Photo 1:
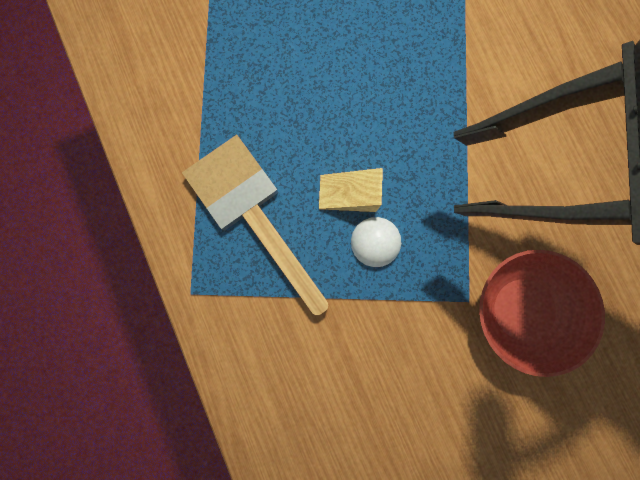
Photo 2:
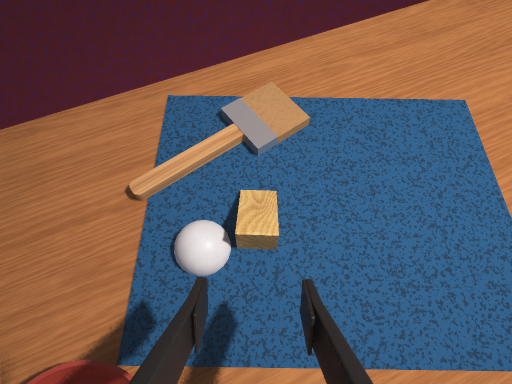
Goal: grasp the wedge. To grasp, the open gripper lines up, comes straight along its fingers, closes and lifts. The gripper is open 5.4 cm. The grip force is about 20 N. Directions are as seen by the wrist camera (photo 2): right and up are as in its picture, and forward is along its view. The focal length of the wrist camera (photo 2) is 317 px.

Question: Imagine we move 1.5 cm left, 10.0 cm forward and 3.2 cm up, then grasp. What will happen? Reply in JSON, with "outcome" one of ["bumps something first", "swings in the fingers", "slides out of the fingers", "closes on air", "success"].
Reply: {"outcome": "bumps something first"}

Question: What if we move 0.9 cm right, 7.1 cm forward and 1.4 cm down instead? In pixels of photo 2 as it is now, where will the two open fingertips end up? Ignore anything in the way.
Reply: (232, 283) and (299, 284)

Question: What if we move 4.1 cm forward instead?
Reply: (216, 275) and (292, 277)

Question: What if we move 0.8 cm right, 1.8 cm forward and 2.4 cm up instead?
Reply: (225, 247) and (310, 249)

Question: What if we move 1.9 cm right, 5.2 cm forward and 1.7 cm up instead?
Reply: (244, 248) and (316, 250)
